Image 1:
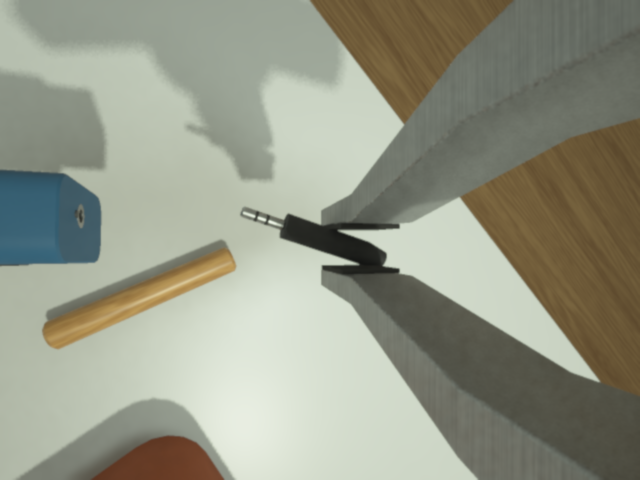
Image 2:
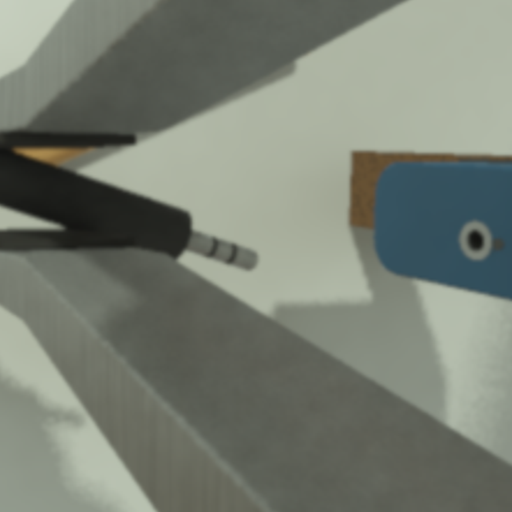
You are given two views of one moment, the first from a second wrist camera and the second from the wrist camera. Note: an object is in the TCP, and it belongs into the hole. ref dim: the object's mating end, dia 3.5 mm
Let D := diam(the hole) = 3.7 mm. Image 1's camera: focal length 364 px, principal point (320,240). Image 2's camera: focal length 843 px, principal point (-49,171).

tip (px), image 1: (241,211)
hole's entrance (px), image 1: (80,216)
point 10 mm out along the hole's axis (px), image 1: (122,217)
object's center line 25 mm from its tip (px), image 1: (315,236)
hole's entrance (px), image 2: (475,240)
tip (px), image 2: (253,261)
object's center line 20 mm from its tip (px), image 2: (142,224)
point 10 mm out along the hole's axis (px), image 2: (425,241)
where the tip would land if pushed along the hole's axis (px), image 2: (481,257)
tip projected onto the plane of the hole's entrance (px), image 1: (79,205)

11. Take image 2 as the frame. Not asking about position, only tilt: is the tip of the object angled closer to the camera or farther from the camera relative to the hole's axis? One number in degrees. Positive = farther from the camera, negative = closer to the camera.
4

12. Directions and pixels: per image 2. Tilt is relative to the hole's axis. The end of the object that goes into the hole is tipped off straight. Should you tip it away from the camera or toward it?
toward

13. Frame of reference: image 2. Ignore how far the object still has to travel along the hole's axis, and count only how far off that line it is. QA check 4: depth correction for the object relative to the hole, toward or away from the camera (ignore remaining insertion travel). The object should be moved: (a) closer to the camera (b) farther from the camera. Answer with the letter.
b

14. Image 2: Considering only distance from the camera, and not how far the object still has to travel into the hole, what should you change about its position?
Move it farther from the camera

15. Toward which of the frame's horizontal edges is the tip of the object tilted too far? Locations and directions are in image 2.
Toward the bottom edge

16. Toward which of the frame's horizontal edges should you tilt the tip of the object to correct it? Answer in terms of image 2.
Toward the top edge
